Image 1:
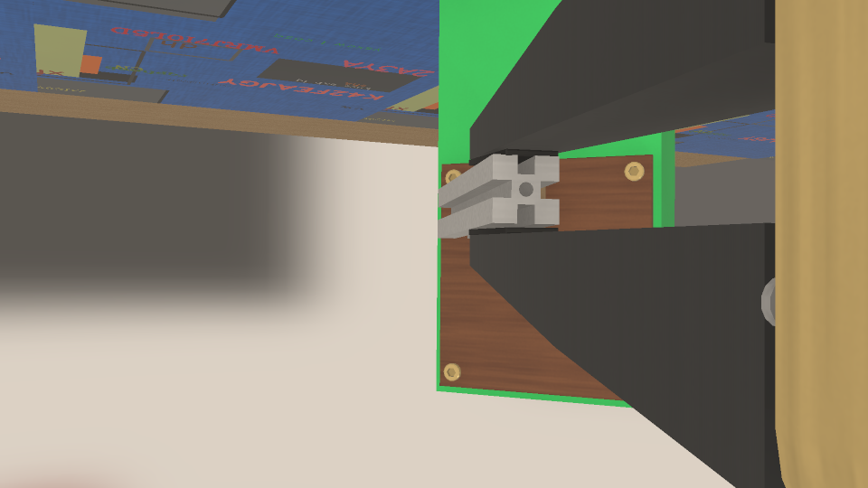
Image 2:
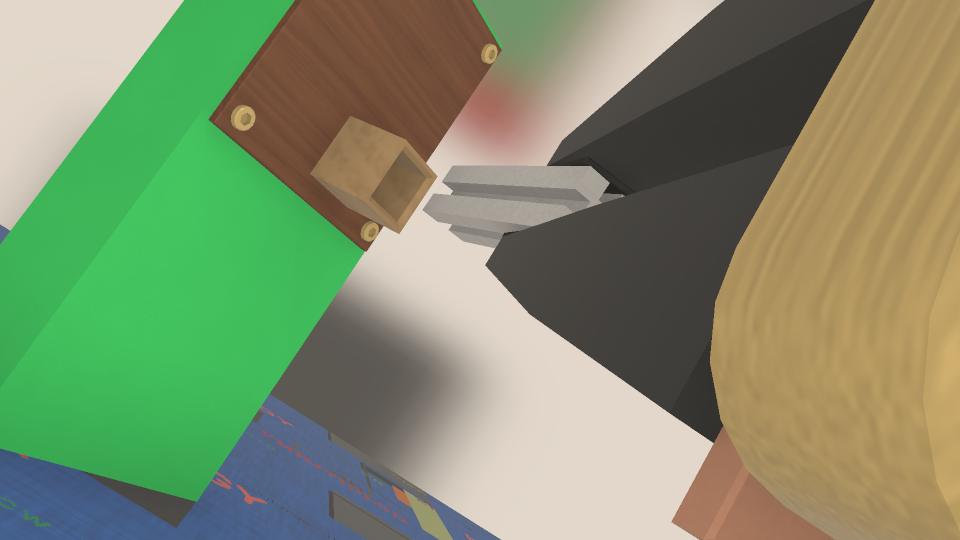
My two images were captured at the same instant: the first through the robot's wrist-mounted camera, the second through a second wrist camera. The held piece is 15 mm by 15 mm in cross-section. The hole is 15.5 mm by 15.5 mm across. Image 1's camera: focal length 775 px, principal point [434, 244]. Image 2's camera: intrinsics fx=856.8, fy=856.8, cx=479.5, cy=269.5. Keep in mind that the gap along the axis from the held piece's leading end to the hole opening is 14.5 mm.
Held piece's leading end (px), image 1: [461, 214]
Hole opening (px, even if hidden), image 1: [496, 203]
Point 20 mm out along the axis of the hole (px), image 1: [473, 198]
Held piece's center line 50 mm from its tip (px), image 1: [501, 199]
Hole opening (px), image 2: [402, 188]
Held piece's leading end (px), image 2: [458, 203]
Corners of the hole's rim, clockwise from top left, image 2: [404, 151], [429, 179], [399, 223], [373, 197]
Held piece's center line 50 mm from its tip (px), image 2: [543, 213]
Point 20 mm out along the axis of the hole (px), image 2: [455, 213]
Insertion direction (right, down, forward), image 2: [-0.75, -0.38, 0.54]
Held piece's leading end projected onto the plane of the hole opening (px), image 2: [420, 186]
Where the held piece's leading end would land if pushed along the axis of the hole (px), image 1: [478, 216]
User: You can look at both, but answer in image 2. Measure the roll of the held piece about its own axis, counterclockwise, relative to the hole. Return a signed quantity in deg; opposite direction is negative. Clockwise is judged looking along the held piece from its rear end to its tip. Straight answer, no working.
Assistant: 0
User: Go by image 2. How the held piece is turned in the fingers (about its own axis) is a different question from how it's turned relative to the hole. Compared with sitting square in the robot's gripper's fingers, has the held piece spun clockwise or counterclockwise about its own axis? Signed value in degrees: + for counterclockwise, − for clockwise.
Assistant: -1
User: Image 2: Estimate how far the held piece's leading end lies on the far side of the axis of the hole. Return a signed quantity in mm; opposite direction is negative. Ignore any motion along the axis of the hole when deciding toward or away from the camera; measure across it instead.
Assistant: 7
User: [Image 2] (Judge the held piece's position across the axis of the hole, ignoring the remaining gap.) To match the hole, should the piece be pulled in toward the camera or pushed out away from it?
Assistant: Pulled in
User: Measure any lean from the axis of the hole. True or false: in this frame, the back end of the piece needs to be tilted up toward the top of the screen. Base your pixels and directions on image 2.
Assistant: False
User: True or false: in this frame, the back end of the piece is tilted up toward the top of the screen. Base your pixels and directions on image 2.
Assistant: True
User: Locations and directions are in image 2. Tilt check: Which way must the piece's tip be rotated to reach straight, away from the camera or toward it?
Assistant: The tip must be rotated 33° toward the camera.
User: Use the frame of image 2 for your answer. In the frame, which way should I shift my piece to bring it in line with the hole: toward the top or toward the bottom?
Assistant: bottom
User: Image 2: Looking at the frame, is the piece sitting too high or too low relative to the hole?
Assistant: Too high
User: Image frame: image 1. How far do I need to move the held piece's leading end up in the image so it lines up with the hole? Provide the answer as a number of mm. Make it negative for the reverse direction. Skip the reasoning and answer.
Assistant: 5
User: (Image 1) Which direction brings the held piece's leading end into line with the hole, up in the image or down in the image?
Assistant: Up
